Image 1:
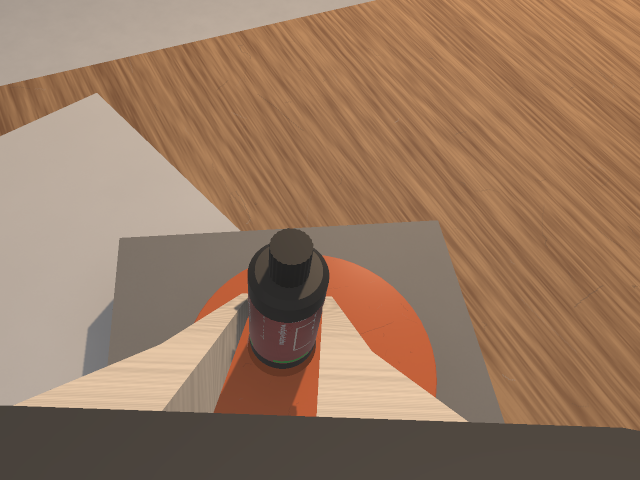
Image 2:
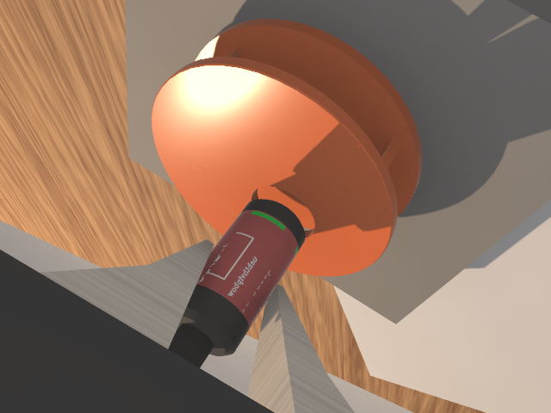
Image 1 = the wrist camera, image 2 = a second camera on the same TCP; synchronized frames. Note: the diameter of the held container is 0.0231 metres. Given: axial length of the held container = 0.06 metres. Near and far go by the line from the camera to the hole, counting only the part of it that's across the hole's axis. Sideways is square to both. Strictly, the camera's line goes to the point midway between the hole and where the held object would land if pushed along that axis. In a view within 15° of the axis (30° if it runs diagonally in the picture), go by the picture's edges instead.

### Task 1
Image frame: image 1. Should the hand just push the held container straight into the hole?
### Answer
Yes. It's lined up and straight, so push it straight in.
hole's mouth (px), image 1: [282, 343]
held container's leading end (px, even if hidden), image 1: [282, 339]
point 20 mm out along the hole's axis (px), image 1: [284, 319]
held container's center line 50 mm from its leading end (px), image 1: [289, 267]
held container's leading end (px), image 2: [277, 220]
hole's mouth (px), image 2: [282, 213]
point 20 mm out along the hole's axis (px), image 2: [253, 255]
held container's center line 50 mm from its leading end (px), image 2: [194, 340]
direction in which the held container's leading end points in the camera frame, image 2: [0.48, -0.67, 0.56]
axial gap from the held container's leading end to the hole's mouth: 3.4 mm
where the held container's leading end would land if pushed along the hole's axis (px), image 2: [282, 213]
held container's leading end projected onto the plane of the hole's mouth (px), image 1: [282, 343]
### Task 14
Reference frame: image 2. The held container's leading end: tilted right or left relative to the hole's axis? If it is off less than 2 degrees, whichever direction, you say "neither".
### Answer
neither
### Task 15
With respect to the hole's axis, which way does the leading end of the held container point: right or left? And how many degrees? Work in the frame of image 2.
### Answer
0 degrees
